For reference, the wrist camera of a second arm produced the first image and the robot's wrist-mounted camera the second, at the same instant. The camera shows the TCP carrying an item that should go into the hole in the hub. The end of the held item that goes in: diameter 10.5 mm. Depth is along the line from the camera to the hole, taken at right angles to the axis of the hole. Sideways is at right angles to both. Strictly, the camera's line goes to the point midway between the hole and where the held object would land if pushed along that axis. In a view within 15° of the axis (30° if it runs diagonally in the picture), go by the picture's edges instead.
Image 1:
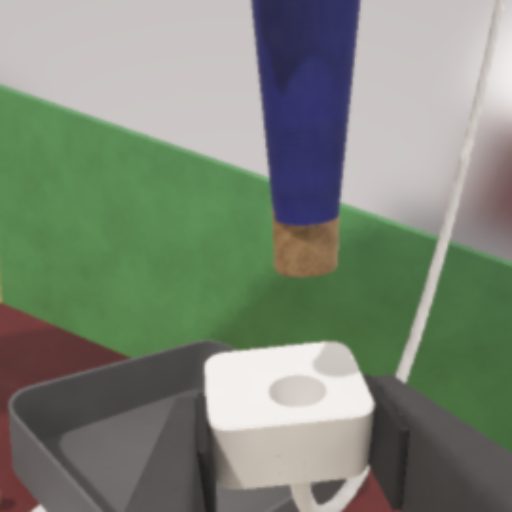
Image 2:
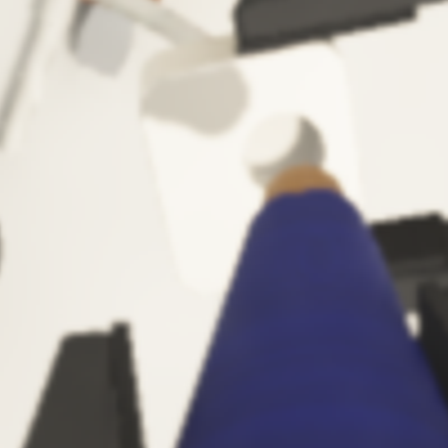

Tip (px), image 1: (305, 268)
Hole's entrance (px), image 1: (297, 390)
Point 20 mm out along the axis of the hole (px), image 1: (297, 295)
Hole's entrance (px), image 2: (284, 154)
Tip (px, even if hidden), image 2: (303, 205)
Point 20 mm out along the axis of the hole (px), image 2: (298, 203)
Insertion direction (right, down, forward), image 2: [0.01, -0.54, 0.84]
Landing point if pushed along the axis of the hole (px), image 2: (284, 144)
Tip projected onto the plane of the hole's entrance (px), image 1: (304, 390)
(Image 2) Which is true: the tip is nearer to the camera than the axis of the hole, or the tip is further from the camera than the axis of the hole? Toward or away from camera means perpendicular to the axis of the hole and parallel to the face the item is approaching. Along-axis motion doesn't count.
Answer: Nearer
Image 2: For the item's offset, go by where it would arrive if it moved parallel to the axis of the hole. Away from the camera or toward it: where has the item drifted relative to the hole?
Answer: Toward it
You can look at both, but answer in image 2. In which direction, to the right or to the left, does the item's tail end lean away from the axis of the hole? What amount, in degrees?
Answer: 5.3 degrees left
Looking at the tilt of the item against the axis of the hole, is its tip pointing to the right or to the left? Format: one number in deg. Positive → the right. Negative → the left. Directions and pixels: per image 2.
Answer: 5.3
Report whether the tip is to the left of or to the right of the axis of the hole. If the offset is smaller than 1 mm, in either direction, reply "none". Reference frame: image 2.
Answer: none
